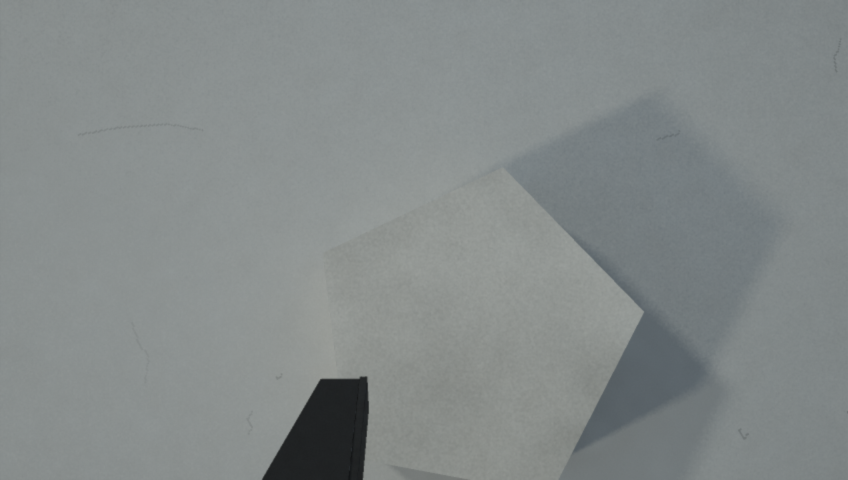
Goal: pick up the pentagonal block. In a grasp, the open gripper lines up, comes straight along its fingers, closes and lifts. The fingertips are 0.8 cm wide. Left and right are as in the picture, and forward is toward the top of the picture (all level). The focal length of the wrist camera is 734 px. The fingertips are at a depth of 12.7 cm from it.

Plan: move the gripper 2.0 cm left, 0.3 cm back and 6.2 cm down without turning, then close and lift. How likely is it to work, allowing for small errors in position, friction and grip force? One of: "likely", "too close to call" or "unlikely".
likely

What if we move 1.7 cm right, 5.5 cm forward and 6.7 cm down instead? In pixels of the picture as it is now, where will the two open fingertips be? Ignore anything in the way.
(451, 156) and (761, 158)

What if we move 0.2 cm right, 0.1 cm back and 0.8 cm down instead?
(381, 391) and (839, 395)
